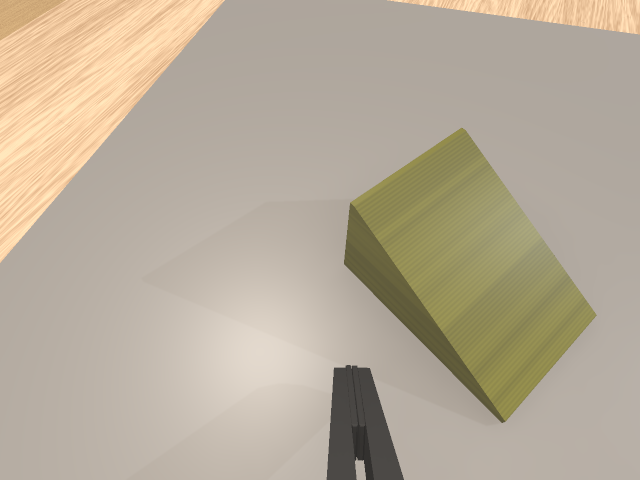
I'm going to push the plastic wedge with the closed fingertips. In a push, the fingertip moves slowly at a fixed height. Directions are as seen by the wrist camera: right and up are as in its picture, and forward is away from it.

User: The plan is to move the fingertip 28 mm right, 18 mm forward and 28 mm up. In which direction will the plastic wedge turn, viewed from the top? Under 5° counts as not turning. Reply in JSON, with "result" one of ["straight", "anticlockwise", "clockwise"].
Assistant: {"result": "straight"}

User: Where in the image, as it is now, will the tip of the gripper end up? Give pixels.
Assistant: [419, 289]

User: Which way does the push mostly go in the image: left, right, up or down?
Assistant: up
